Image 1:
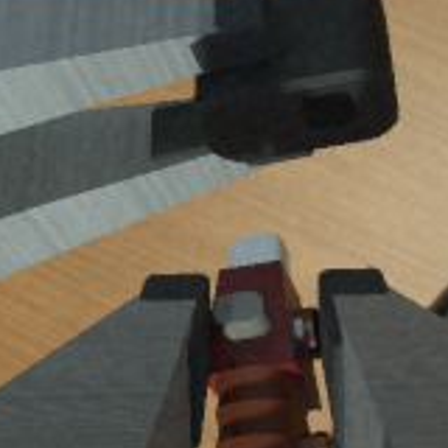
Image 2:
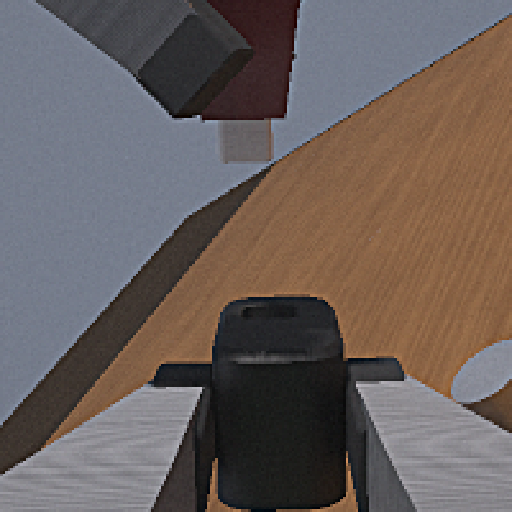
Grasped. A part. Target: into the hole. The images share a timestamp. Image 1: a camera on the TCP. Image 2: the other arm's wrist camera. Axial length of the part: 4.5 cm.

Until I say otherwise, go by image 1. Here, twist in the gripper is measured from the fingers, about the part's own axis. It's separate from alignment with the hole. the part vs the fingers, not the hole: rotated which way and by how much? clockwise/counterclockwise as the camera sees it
counterclockwise, 14°

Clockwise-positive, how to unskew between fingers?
+14°
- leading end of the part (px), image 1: (259,248)
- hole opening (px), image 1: (329,112)
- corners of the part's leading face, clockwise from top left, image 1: (228,239), (277,231), (289,256), (242,264)
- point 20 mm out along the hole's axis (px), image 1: (337,207)
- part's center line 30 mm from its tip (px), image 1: (264,433)
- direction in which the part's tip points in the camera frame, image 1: [-0.04, -0.78, 0.62]
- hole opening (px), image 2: (269,310)
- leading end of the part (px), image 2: (245,160)
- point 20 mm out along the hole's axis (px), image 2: (266,195)
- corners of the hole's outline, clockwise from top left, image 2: (242,304), (296,303), (298,317), (240,318)
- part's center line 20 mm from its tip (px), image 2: (241,28)
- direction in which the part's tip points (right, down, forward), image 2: [0.02, 0.99, 0.13]
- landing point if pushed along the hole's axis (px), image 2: (250,331)
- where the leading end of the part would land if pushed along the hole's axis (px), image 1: (256,115)

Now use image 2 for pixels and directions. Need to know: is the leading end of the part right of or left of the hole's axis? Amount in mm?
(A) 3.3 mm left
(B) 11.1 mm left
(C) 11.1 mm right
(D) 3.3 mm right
A
